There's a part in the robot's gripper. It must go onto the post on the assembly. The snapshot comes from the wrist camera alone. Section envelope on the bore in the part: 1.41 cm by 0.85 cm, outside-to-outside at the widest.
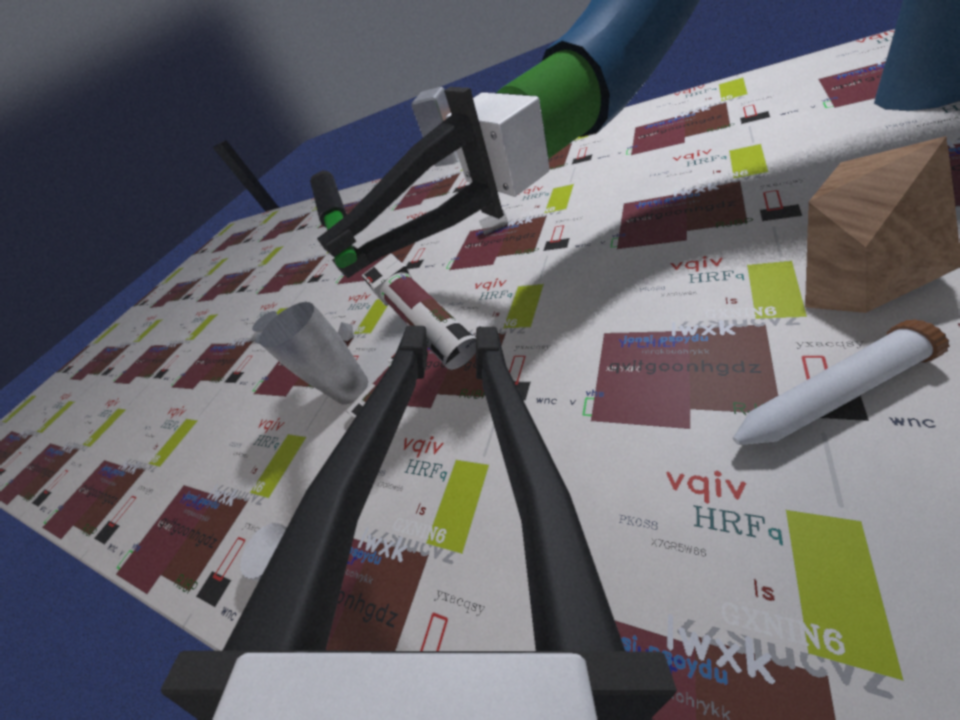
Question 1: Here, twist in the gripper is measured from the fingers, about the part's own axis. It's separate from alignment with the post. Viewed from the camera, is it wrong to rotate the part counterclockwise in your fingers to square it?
Yes
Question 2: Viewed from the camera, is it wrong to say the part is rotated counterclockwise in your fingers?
No
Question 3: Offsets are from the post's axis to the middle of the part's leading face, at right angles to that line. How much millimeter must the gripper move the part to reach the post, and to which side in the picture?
16.4 mm to the left
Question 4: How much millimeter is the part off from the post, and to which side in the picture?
16.4 mm to the right
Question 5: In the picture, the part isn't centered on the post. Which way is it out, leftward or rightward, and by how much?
Rightward, 16.4 mm
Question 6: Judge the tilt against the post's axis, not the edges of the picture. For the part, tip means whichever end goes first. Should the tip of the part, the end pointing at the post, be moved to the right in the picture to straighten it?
Yes
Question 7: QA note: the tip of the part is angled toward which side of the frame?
Left
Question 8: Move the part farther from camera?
Yes
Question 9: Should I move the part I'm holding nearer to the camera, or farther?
I should move it farther.
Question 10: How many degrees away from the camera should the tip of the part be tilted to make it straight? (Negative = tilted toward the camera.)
4°
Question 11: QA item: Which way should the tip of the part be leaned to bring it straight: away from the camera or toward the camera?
The tip should be leaned 4° away from the camera.
